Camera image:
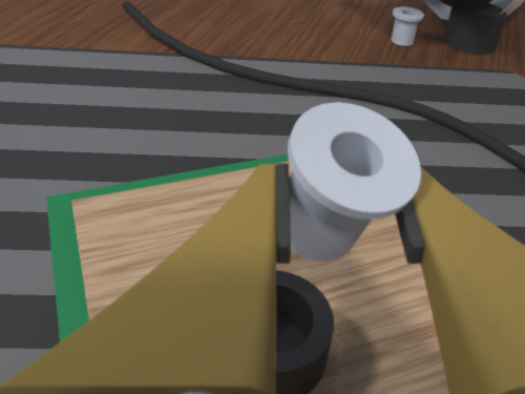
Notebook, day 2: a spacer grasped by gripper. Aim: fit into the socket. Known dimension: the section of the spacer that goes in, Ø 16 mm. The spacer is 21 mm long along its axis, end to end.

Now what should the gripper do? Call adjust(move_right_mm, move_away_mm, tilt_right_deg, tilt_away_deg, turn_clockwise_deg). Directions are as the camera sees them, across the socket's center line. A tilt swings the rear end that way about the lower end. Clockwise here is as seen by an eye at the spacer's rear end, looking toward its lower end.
adjust(-6.2, 1.2, -12, 14, 0)
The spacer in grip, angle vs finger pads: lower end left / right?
Left
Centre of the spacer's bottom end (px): (315, 222)
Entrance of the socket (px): (272, 316)
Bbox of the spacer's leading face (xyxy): [274, 187, 356, 261]
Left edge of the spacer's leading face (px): (274, 211)
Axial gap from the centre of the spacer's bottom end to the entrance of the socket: 30 mm
